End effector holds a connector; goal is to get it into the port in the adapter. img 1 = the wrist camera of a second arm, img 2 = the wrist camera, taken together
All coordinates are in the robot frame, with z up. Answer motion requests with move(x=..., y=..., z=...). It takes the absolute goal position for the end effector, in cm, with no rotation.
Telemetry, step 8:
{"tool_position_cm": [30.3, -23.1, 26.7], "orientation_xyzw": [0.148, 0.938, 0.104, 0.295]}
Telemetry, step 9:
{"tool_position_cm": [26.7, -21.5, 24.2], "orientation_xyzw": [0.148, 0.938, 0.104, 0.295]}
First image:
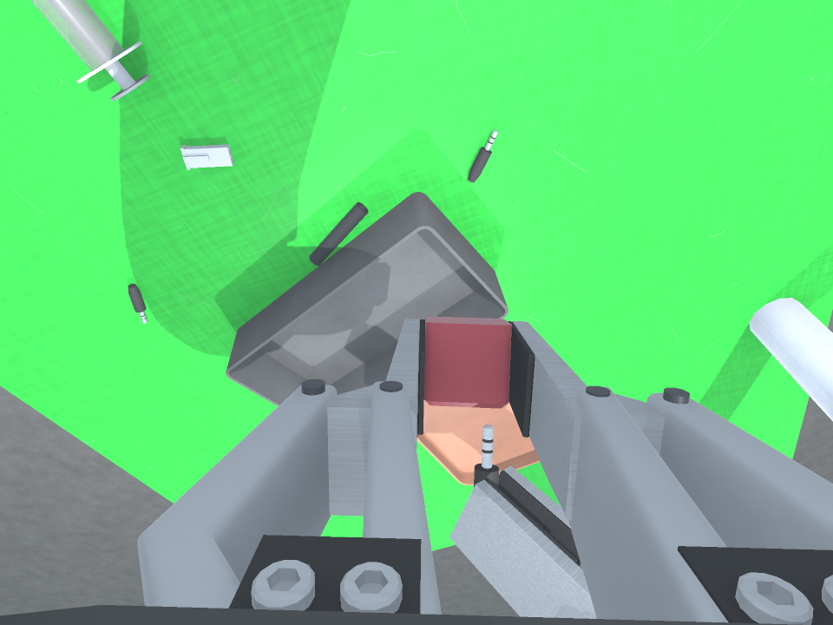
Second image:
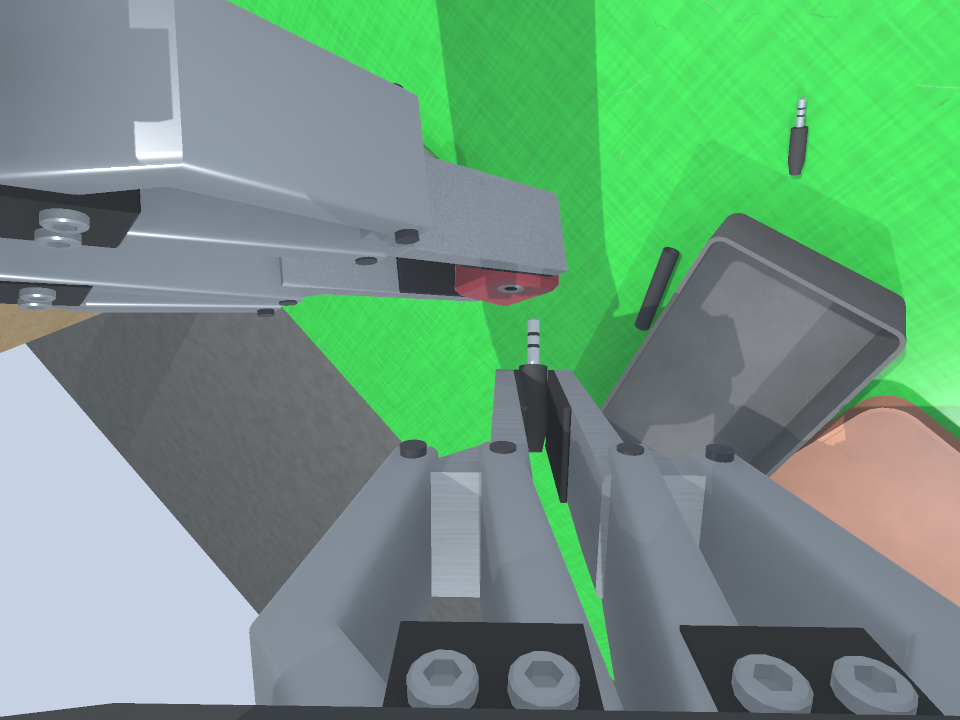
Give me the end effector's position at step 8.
[30.3, -23.1, 26.7]
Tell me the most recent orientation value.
[0.148, 0.938, 0.104, 0.295]
